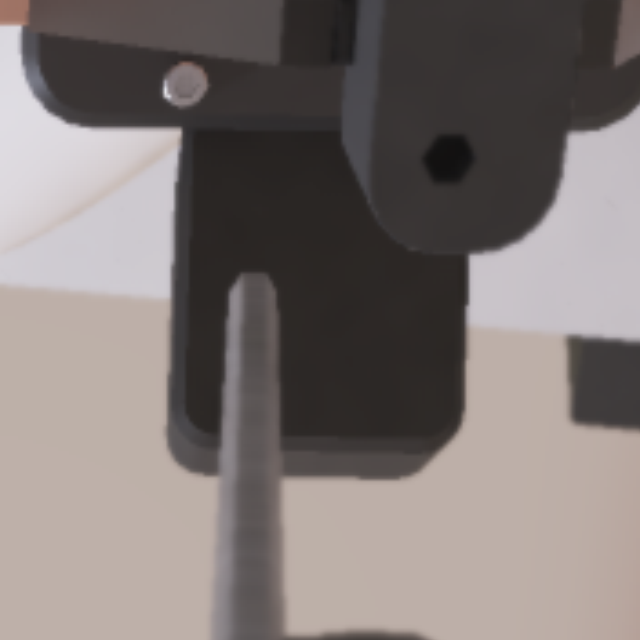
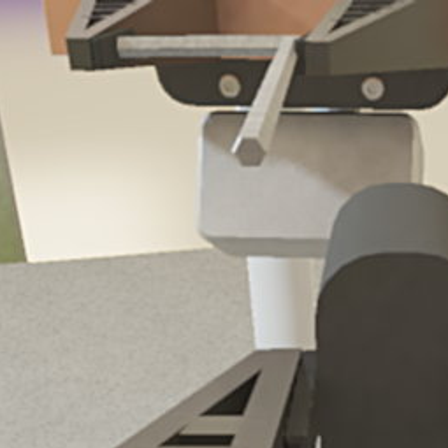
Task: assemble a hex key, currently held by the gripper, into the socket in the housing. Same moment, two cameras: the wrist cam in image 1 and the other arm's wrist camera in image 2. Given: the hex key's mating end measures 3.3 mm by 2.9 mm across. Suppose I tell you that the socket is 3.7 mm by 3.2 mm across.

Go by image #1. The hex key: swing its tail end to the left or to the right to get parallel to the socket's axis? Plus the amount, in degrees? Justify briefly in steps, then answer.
Tip at [253, 292]
50 mm back along its center line: [249, 547]
If it were straight, that would be at [302, 552]
The difference has a component of 53.8 px to the left
At about 20.44 px/mm, that's 53.8 / 20.44 = 2.6 mm
Its tail end leans asin(2.6 / 50) = 3° that way, so its tip points to the right
So: Right, 3°
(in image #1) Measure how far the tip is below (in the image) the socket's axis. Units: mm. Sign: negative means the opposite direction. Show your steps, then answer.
Tip at [253, 292], socket at [449, 159]
Gap along the axis ≈ 1.4 mm
Pushed straight in, it lands at [252, 287]
Its miss has a component of 132.4 px toward the bottom of the picture
Scale that way ≈ 14.4 px/mm
Offset = 132.4 / 14.4 = 9.2 mm
So: 9.2
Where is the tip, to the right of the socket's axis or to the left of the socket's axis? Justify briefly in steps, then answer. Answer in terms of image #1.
Tip at [253, 292], socket at [449, 159]
Gap along the axis ≈ 1.4 mm
Pushed straight in, it lands at [252, 287]
Its miss has a component of 184.7 px to the left
Scale that way ≈ 14.35 px/mm
Offset = 184.7 / 14.35 = 12.9 mm
So: Left
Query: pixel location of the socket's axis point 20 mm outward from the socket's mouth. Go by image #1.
[493, 224]
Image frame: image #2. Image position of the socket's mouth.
[388, 251]
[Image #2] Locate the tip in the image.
[249, 151]
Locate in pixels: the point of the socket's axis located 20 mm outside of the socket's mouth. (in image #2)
[390, 196]
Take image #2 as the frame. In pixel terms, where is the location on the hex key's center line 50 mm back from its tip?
[279, 72]
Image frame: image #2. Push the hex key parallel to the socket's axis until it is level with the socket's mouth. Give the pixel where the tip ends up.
[247, 155]
